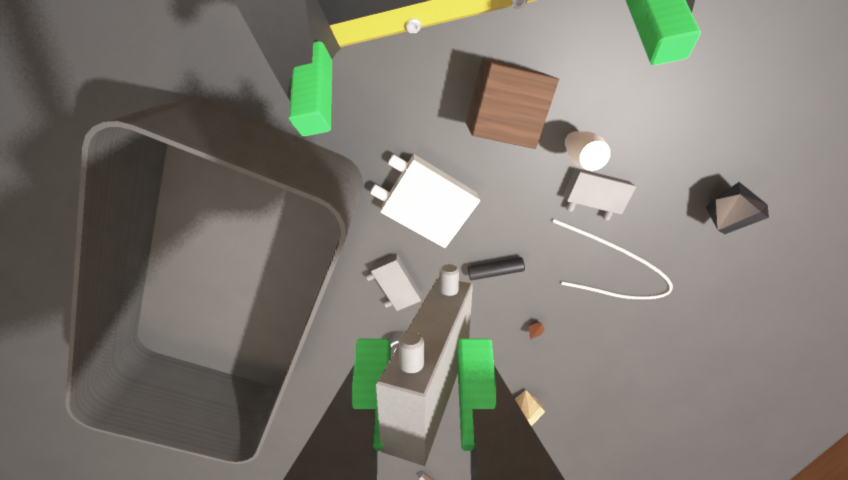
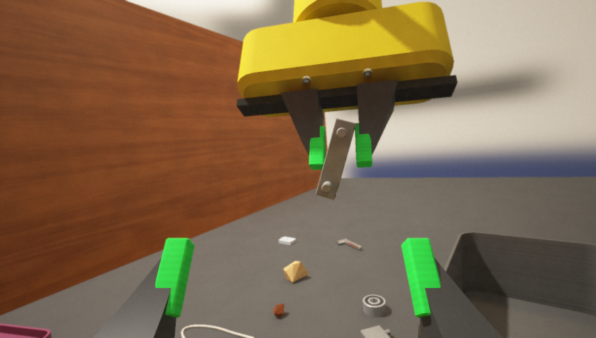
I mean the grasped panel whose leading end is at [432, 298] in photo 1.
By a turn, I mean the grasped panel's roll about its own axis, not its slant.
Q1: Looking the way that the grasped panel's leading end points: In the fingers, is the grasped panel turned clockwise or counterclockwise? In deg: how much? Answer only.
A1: Counterclockwise, 19°
